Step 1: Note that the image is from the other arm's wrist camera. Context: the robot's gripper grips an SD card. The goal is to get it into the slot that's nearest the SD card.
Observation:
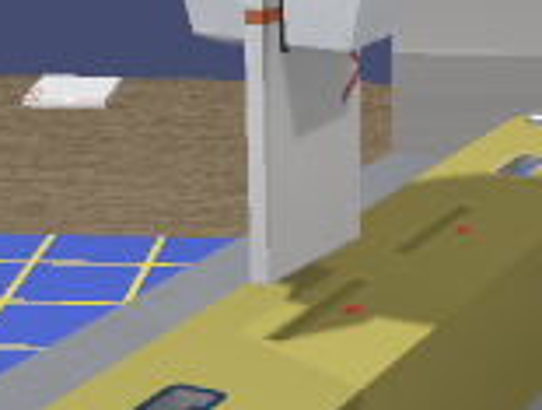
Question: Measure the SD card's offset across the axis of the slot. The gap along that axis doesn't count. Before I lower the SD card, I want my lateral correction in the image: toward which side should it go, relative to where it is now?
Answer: The right.
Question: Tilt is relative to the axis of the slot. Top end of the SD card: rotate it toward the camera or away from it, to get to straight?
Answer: Toward
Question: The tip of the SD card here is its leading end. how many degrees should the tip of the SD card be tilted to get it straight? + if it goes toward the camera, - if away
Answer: -3°
